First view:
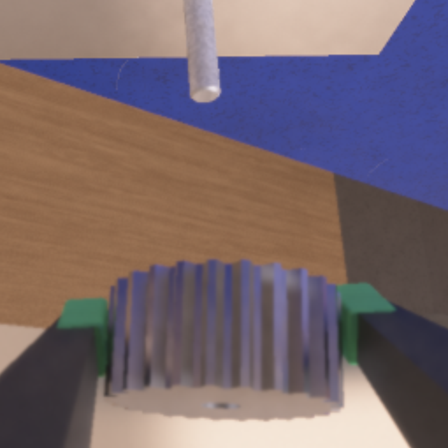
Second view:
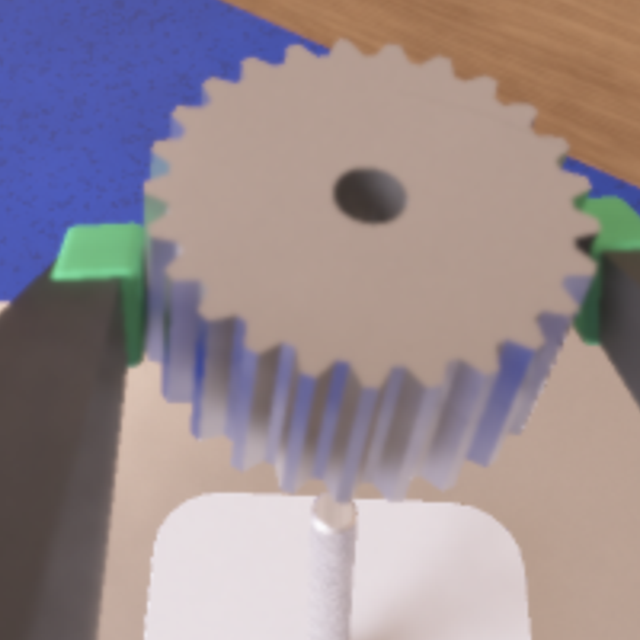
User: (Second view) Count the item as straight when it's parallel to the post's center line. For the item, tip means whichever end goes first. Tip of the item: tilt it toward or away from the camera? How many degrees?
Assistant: Toward, 1.6°

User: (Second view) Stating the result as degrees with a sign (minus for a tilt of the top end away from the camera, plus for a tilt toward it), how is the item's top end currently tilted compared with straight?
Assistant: +1.6°

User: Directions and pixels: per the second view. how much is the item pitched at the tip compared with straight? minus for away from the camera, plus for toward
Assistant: -1.6°

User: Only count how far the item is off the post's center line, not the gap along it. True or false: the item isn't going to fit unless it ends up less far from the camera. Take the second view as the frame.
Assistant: False

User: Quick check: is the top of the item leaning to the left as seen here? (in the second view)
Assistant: No.
